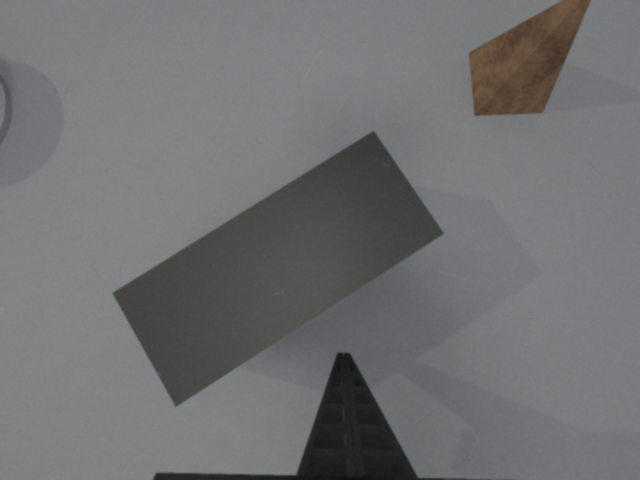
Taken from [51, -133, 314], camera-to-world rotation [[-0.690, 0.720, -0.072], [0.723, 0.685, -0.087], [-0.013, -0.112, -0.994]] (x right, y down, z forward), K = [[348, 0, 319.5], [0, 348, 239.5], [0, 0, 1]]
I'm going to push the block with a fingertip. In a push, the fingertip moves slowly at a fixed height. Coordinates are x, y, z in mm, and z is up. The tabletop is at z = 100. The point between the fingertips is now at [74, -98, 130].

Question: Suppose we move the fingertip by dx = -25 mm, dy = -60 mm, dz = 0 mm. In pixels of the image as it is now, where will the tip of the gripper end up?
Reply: [292, 242]

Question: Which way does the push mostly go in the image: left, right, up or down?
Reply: up

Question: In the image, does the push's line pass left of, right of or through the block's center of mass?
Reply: Right of it

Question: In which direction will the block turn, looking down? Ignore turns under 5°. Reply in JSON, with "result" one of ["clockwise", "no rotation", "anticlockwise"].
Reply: {"result": "anticlockwise"}

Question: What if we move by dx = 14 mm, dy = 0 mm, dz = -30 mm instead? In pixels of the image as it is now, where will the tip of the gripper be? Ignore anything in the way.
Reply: [324, 364]
